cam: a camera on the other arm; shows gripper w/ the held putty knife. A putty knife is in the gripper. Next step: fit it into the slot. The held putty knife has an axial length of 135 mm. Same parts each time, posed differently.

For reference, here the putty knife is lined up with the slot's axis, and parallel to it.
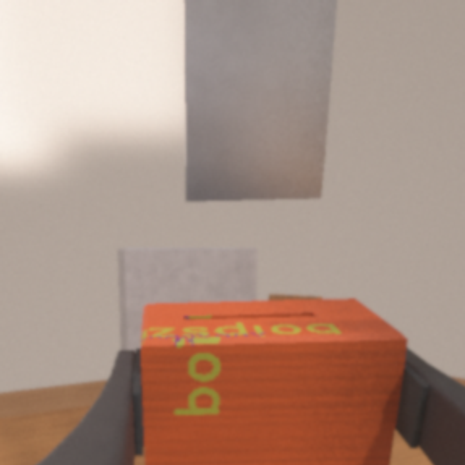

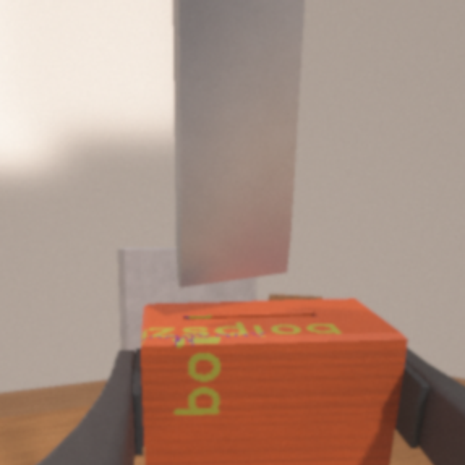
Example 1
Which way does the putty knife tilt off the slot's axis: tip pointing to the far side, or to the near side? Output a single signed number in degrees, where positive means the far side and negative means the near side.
0

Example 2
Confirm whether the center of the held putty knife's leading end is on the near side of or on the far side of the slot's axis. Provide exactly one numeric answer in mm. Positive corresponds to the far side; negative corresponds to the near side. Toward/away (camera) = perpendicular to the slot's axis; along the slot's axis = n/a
+0.5

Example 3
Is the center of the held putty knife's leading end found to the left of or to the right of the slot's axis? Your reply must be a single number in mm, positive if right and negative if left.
-3.3
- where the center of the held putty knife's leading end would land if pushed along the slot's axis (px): x=234, y=314

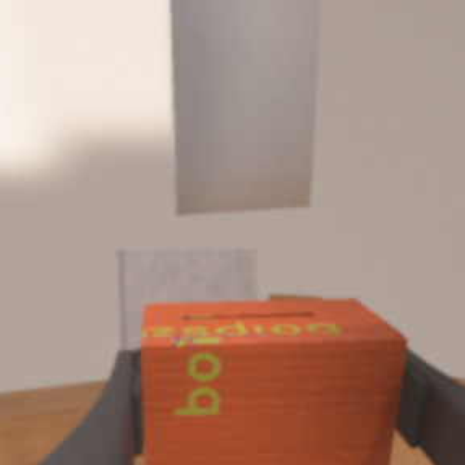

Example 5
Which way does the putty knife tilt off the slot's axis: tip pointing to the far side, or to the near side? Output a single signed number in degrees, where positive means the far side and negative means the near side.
-1

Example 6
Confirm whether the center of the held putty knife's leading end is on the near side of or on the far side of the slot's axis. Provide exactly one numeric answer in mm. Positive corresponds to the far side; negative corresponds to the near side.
-6.6

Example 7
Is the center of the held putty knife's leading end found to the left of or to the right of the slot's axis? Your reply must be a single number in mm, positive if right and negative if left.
-1.7
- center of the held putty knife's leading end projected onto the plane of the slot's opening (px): x=240, y=323

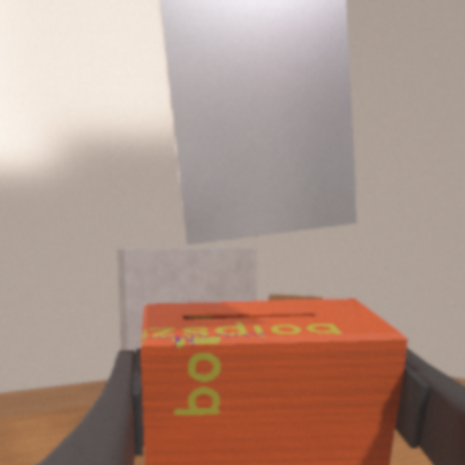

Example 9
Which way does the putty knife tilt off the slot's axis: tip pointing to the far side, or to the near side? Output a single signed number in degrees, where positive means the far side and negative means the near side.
-9

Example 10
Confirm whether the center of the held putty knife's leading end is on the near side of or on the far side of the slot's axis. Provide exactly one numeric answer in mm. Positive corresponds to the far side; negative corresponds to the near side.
-28.4

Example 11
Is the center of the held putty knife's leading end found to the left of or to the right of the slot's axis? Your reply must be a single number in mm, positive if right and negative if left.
+3.5
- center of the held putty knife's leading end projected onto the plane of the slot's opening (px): x=265, y=359

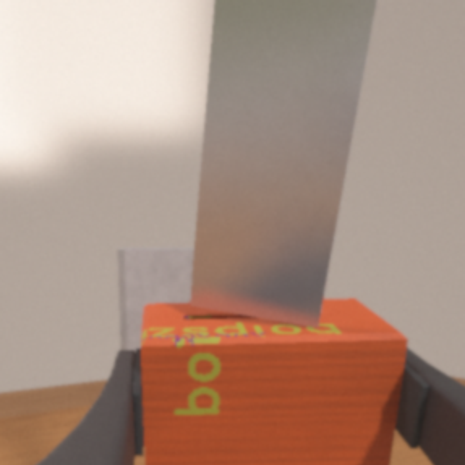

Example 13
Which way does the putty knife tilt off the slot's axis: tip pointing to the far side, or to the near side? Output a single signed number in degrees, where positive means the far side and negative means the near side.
+1

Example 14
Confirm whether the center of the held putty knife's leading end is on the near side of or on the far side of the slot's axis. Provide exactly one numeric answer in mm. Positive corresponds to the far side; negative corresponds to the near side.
-5.3

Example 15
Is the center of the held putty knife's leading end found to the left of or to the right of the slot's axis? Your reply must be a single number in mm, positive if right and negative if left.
+0.7
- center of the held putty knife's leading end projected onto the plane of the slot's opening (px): x=252, y=322

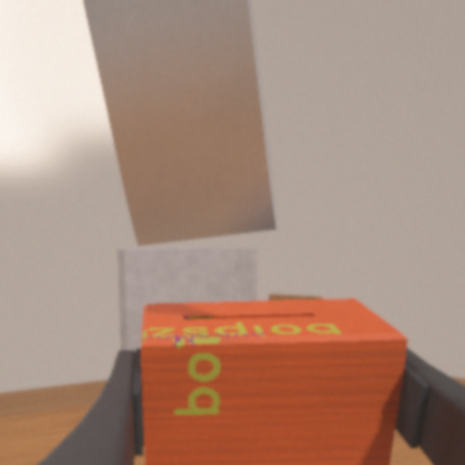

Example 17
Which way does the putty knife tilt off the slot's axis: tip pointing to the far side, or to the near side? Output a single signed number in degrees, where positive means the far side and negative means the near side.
+3

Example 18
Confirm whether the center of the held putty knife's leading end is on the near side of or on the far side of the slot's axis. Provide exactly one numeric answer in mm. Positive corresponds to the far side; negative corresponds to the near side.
-15.1

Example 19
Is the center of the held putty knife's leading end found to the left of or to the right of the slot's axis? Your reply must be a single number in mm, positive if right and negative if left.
-9.3
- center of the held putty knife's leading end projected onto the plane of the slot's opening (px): x=203, y=335

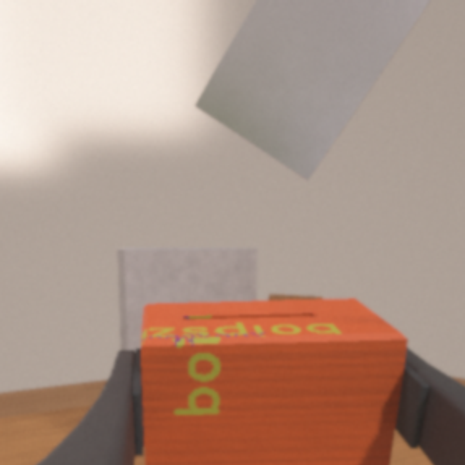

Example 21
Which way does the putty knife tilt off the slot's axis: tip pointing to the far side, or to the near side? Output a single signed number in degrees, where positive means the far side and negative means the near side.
-9

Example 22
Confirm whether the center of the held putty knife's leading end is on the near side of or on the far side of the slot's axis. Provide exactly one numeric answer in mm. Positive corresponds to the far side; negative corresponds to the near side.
+2.2

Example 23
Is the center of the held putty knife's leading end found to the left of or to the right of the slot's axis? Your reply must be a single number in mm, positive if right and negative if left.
-0.8
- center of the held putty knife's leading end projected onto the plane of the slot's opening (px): x=245, y=312

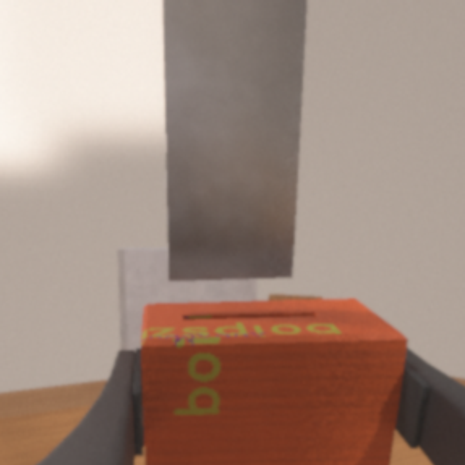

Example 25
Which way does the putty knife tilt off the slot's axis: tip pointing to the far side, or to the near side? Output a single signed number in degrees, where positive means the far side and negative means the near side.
-2

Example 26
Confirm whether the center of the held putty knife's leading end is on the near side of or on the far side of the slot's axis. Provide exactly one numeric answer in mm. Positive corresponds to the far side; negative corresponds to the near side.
+4.5

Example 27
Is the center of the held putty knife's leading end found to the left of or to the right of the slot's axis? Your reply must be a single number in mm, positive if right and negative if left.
-4.3
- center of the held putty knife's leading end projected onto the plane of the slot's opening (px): x=229, y=310
